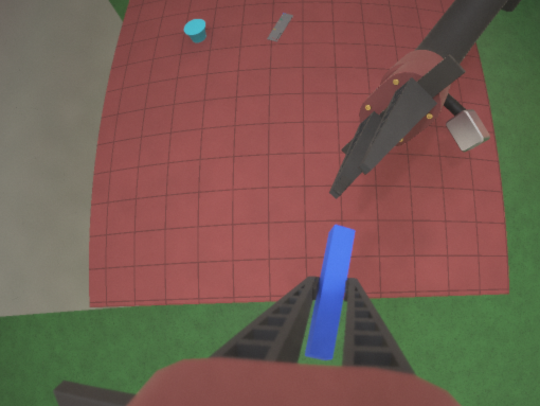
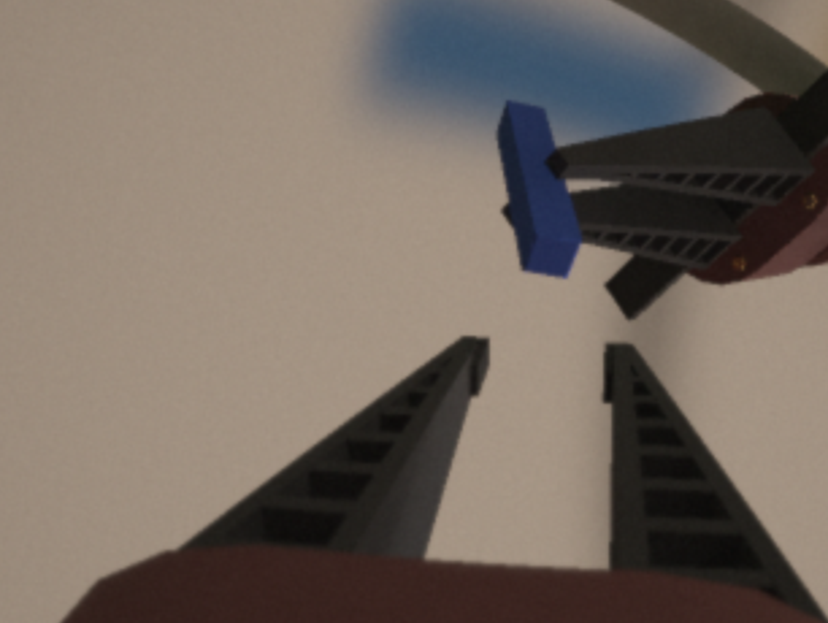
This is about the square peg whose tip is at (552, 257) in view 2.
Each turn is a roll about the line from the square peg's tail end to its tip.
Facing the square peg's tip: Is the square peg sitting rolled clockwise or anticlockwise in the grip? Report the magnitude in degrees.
19° anticlockwise
